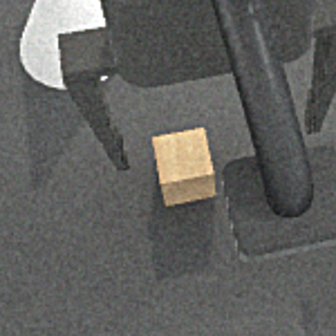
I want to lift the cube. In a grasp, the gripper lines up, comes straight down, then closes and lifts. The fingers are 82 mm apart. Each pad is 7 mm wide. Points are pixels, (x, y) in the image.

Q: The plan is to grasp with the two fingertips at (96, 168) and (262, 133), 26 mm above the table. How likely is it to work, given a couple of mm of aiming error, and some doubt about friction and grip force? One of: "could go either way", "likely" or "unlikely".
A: could go either way
